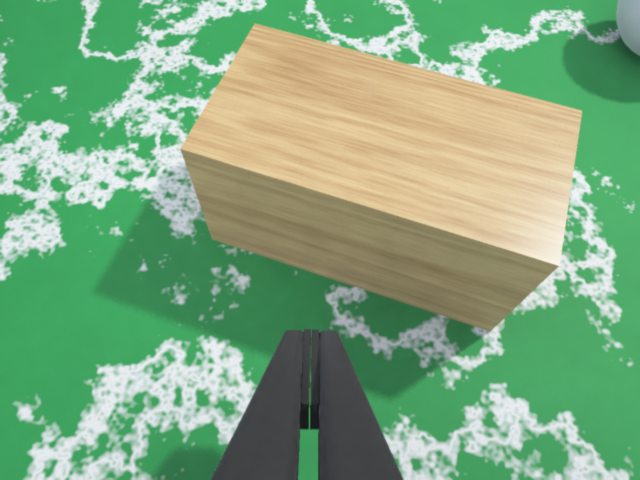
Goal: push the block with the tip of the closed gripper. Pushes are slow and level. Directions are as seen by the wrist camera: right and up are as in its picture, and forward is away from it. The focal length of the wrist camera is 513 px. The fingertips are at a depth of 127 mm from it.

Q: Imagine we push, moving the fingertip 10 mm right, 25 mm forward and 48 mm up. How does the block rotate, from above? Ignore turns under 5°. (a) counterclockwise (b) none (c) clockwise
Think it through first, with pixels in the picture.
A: The push goes from [311, 340] to [347, 163].
In the picture, it goes mostly up.
The center of mass is at [376, 182]. Projected to the push's height, it's at [384, 144].
The push's line passes left of the center of mass.
Pushing up, left of the center of mass, turns it clockwise.
Answer: c
